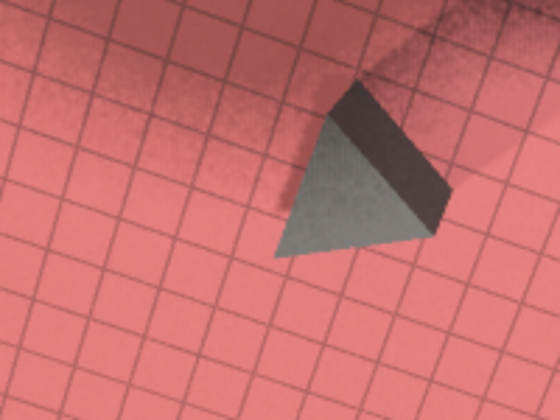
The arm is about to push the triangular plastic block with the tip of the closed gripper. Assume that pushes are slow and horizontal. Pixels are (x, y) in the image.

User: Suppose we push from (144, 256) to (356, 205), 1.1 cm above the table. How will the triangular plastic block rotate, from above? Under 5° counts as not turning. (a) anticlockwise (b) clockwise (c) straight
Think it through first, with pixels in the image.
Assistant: In the image, it goes mostly right.
The center of mass is at (359, 180). Projected to the push's height, it's at (364, 174).
The push's line passes below the center of mass.
Pushing right, below the center of mass, turns it counterclockwise.
Answer: a
